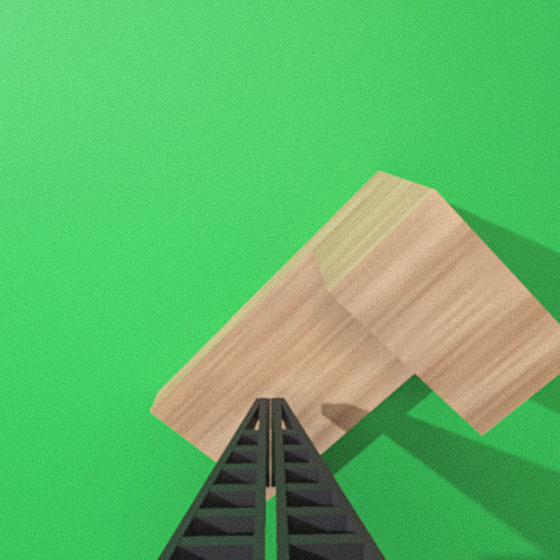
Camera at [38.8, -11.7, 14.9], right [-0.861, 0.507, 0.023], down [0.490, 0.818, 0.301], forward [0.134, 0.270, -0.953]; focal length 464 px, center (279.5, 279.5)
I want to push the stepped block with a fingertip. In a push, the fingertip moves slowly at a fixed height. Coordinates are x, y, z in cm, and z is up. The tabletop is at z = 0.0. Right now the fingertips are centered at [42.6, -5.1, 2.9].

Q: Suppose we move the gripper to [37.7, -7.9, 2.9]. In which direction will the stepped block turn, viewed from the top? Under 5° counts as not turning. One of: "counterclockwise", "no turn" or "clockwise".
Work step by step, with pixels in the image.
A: The push goes from [270, 403] to [375, 241].
In the image, it goes mostly up.
The center of mass is at [366, 325]. Projected to the push's height, it's at [373, 339].
The push's line passes left of the center of mass.
Pushing up, left of the center of mass, turns it clockwise.
Answer: clockwise

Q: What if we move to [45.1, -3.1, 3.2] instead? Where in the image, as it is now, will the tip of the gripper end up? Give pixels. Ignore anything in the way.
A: [236, 494]

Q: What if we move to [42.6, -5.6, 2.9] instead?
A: [263, 393]
